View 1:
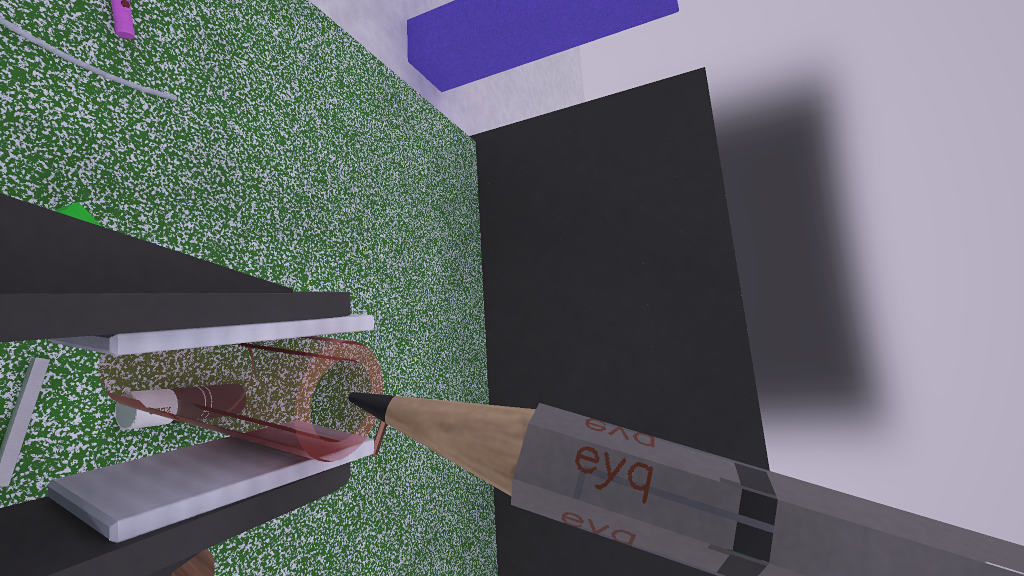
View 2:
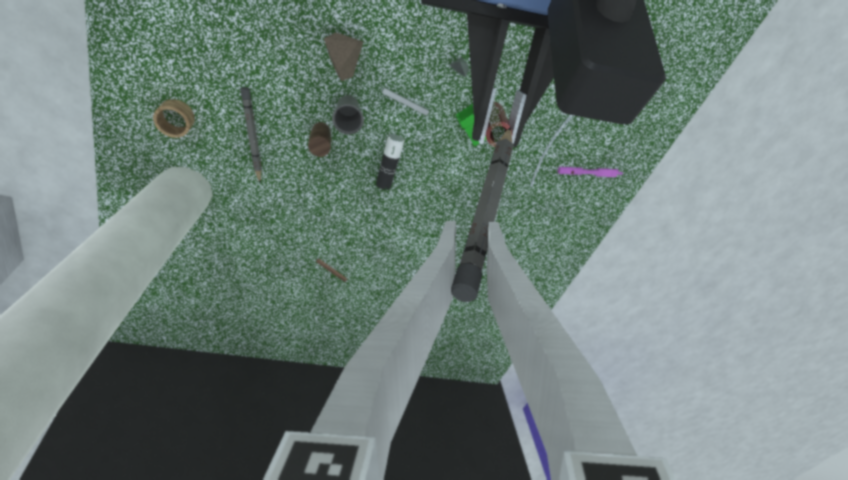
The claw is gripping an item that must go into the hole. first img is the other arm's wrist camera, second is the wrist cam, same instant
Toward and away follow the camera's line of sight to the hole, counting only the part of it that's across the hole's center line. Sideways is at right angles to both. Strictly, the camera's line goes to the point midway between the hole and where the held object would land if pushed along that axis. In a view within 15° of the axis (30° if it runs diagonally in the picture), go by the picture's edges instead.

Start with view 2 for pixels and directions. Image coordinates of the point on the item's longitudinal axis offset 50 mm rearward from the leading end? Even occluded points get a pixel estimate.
(495, 180)
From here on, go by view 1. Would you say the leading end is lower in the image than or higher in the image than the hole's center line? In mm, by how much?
Higher, 0.6 mm
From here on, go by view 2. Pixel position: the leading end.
(509, 127)
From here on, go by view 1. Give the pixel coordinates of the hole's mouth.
(343, 400)
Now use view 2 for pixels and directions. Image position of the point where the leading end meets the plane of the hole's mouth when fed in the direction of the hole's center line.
(508, 123)
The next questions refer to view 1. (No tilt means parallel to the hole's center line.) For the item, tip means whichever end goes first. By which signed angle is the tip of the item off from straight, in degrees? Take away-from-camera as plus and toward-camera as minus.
-17°
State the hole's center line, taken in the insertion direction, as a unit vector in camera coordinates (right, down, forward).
[-0.89, -0.05, 0.46]
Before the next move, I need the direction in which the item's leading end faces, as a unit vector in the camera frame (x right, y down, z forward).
[-0.95, -0.23, 0.22]
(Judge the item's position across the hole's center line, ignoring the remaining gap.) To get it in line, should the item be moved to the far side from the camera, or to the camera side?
To the far side from the camera, 8.2 mm.
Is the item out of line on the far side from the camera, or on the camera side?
On the camera side, 8.2 mm.
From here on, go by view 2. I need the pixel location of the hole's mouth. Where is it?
(499, 134)
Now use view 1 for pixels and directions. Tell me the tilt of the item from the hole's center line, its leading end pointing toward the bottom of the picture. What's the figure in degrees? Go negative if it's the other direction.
-6
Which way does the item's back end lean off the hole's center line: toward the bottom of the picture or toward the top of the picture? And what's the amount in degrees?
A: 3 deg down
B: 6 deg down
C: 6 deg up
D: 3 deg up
B
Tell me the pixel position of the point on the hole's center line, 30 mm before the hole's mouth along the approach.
(562, 445)
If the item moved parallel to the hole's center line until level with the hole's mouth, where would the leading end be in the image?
(295, 385)
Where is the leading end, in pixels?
(350, 396)
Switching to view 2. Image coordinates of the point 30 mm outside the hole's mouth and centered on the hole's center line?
(504, 153)
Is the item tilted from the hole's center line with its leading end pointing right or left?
Right
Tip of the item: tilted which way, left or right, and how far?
17° to the right
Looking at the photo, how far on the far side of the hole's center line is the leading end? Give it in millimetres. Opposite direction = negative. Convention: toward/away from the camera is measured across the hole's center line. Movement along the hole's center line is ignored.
-4.6
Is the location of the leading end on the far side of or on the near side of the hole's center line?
Near side
